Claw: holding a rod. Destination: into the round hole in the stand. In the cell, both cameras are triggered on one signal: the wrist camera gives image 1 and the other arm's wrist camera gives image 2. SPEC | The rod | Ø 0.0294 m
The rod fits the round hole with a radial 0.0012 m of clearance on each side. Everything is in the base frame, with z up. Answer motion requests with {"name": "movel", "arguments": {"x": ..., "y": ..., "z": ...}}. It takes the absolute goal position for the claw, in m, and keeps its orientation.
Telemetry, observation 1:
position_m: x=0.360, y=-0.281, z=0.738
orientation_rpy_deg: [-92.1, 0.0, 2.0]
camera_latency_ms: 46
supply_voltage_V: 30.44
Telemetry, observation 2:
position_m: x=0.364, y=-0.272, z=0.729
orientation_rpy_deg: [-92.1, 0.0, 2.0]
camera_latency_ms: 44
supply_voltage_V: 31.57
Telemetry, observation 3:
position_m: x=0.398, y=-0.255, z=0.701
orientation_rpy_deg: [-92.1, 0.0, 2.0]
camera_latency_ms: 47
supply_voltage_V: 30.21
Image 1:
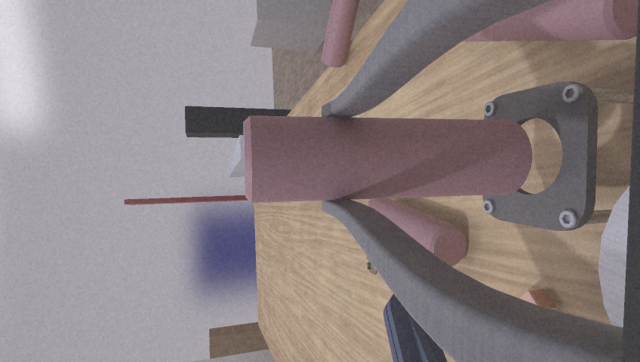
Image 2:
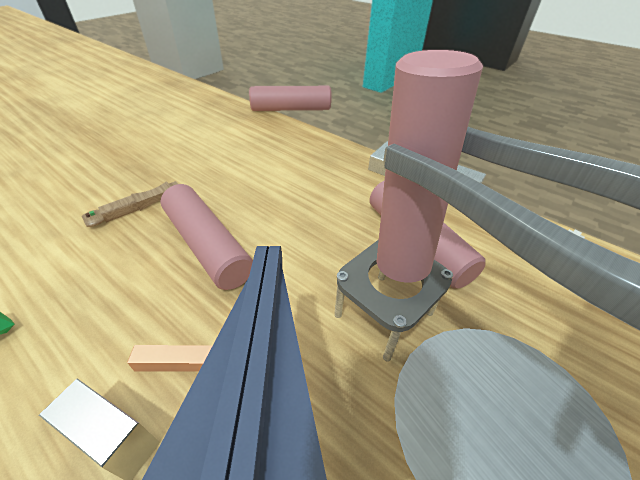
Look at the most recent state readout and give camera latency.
47 ms
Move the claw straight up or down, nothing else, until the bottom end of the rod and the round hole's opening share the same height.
{"name": "movel", "arguments": {"x": 0.398, "y": -0.255, "z": 0.688}}
